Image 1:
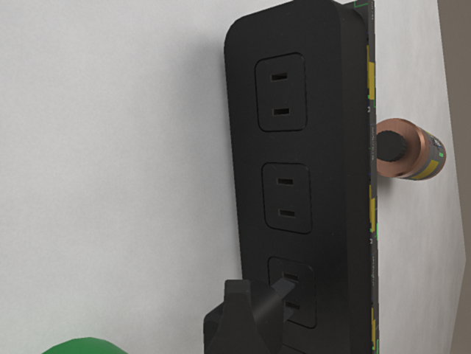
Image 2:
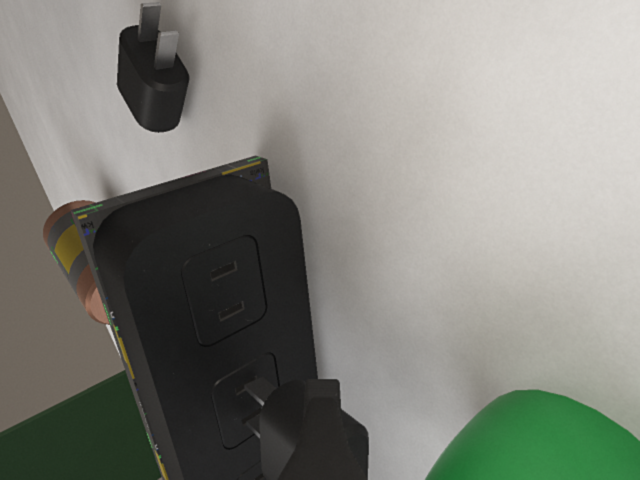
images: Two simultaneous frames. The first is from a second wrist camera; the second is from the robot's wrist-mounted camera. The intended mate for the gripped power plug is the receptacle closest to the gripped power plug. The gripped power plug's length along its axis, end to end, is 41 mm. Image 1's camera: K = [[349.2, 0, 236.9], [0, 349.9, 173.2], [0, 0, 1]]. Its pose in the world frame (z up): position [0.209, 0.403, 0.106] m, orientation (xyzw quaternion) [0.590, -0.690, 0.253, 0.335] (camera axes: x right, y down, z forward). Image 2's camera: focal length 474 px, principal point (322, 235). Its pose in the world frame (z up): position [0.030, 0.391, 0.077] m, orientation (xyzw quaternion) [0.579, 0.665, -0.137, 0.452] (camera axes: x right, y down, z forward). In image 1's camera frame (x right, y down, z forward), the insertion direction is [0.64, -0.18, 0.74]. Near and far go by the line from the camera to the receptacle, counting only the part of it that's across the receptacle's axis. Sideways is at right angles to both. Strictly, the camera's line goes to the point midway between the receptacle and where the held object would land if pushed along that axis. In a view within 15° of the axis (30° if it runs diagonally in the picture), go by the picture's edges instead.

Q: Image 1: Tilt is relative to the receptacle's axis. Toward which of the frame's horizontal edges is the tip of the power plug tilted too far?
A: Toward the top edge
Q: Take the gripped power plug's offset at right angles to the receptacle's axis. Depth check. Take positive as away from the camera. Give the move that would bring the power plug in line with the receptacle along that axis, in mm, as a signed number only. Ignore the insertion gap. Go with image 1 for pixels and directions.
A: -1.2
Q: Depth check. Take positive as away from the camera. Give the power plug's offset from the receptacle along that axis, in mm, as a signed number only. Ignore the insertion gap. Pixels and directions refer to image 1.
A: +1.2
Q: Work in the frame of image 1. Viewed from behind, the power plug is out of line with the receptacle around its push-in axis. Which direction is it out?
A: Clockwise
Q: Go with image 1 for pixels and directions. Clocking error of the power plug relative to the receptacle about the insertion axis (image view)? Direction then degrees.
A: CW 9 deg
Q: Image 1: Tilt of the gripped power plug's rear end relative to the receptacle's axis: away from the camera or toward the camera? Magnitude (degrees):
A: 2° away
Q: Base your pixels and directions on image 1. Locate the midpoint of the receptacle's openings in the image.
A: (291, 291)
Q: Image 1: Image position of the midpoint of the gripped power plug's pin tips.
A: (287, 295)
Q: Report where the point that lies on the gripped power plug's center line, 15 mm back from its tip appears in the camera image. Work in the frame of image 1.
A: (266, 314)
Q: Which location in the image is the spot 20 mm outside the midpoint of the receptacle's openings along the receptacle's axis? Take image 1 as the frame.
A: (262, 315)
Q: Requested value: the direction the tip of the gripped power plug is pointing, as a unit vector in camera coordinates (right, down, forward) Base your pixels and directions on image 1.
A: [0.64, -0.24, 0.73]
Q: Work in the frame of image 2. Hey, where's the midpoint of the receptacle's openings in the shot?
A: (249, 401)
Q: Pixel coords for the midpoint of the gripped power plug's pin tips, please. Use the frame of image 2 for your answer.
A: (253, 400)
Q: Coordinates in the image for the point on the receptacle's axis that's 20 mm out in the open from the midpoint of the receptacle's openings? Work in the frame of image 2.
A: (289, 440)
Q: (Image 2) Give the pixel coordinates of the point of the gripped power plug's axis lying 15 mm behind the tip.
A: (282, 426)
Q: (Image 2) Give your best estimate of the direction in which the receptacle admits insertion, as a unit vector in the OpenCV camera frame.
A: [-0.64, -0.29, 0.71]
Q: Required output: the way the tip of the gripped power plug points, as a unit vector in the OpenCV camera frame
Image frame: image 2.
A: [-0.64, -0.24, 0.73]
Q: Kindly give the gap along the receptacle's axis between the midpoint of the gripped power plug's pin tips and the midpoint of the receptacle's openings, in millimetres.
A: 1.5
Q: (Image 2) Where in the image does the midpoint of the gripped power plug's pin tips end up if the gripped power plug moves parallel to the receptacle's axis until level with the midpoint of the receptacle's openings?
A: (251, 397)
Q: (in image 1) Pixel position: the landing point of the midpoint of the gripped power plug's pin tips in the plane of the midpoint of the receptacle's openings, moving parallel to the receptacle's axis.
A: (289, 293)
